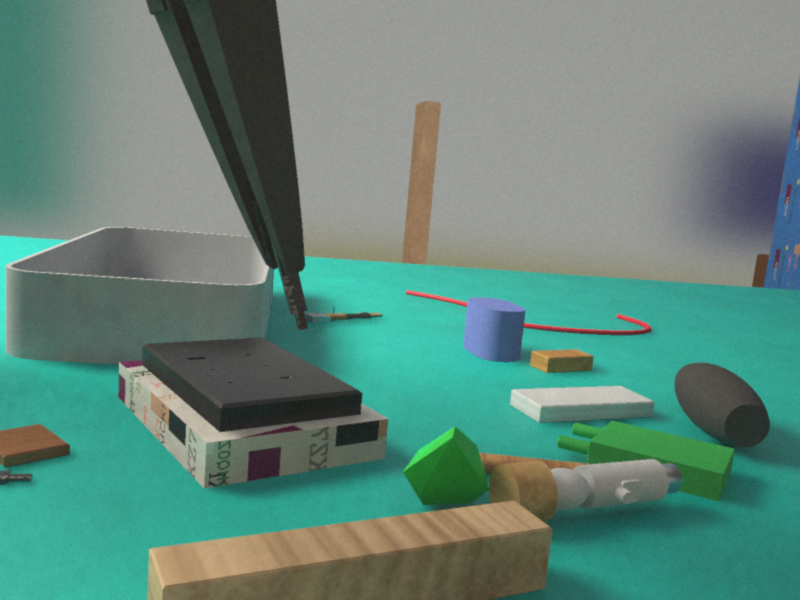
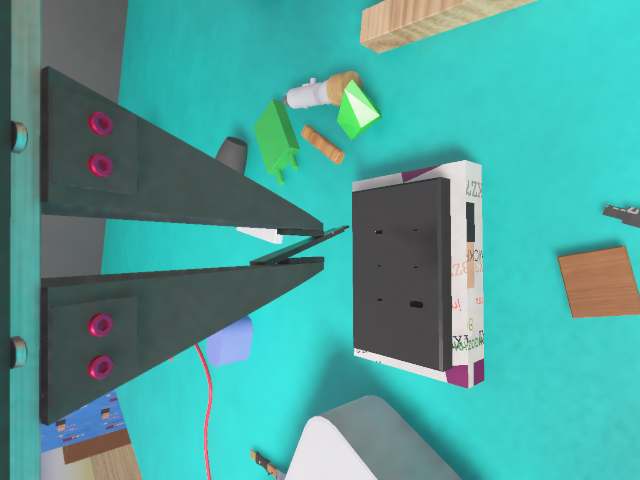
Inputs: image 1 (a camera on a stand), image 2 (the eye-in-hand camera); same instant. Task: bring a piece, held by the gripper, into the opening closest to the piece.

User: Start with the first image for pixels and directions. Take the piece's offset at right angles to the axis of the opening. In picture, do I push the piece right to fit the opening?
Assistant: No
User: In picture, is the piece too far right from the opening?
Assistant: Yes
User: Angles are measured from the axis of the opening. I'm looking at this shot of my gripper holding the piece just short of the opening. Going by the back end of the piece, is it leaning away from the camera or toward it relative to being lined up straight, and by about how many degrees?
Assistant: Away from the camera, 8°
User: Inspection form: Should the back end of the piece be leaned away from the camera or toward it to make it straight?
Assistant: The back end should be leaned 8° toward the camera.
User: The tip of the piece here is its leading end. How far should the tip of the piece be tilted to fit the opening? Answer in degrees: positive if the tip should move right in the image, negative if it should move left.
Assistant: -18°
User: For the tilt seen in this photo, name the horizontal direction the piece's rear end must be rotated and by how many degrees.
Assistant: Right, 18°
